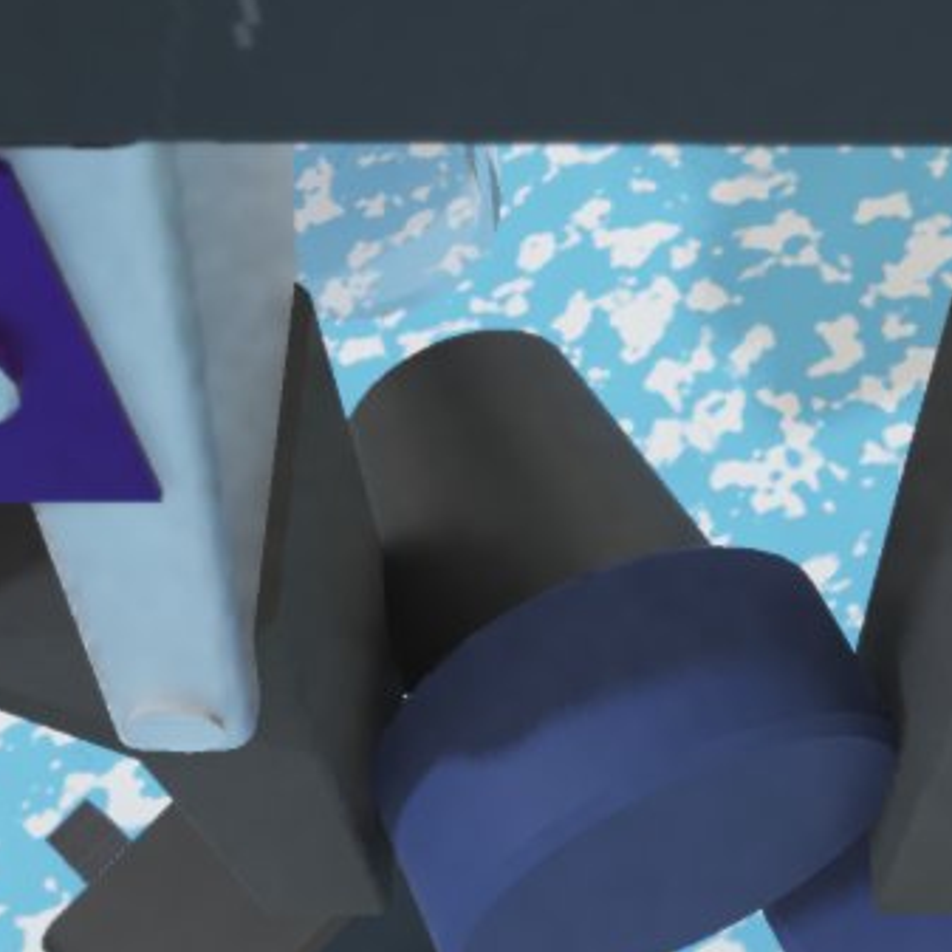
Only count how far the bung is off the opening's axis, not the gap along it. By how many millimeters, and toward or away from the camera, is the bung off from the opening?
1.1 mm toward the camera.
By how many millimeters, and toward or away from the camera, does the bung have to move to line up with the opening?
1.1 mm away from the camera.
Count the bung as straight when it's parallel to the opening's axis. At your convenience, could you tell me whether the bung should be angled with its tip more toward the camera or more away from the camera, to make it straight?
Toward
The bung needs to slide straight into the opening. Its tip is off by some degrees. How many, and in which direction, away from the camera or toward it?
2.1 degrees, away from the camera.
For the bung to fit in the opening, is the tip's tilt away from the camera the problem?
Yes
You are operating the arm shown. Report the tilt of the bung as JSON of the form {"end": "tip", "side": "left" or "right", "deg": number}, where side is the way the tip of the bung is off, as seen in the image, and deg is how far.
{"end": "tip", "side": "left", "deg": 17.8}
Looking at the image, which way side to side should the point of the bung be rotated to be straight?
Right
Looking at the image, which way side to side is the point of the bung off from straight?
Left
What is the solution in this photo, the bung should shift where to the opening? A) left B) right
A
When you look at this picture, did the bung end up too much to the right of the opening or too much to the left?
right
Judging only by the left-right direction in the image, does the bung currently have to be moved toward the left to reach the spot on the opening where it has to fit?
Yes
